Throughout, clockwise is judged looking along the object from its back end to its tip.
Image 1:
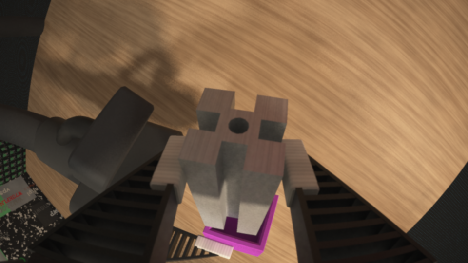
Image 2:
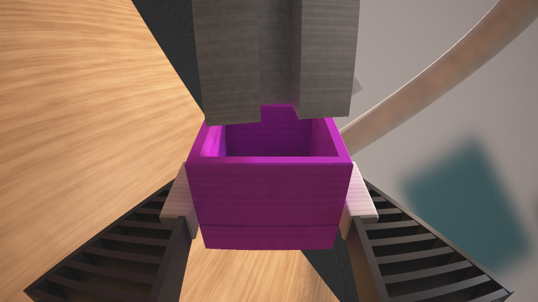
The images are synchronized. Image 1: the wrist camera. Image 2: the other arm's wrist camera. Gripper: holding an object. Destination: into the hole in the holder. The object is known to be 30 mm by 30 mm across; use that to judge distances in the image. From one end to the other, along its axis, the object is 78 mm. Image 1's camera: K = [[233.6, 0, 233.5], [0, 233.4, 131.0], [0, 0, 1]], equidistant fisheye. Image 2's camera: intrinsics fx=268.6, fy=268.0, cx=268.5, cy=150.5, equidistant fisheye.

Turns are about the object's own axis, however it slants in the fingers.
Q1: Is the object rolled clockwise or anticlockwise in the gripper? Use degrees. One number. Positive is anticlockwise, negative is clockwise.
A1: -9
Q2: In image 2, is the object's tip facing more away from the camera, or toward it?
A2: away
